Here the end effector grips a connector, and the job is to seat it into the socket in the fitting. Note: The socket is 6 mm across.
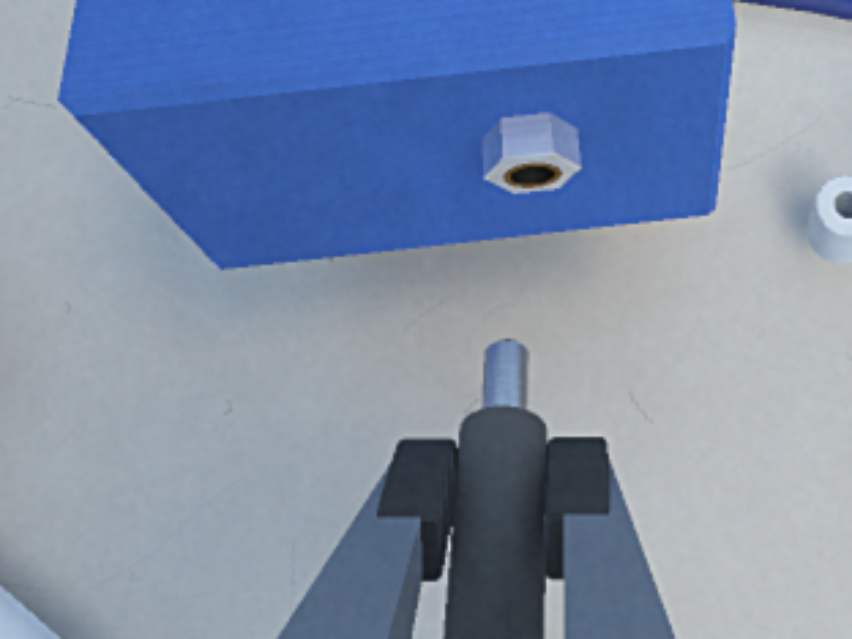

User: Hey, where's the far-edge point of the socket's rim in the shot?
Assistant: (533, 184)

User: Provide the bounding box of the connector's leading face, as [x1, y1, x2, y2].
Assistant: [491, 339, 522, 357]

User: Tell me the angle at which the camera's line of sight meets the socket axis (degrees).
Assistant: 66°

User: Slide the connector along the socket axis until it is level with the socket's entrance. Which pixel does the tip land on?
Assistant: (497, 185)

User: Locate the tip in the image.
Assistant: (507, 348)

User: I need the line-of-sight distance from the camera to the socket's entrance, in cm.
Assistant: 15.1 cm

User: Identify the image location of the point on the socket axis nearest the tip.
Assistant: (545, 339)

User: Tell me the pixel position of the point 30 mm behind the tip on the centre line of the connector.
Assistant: (495, 602)

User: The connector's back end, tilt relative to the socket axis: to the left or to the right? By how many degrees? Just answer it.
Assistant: Left, 5°

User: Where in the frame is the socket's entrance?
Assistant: (532, 175)

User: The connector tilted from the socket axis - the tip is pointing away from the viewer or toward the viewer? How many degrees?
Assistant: Away, 19°

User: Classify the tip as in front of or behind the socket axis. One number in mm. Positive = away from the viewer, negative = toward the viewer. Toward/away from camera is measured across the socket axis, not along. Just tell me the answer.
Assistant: 2.3

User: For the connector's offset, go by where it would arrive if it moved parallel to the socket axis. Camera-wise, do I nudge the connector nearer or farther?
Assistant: nearer

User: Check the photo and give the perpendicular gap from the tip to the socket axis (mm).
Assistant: 5.3 mm
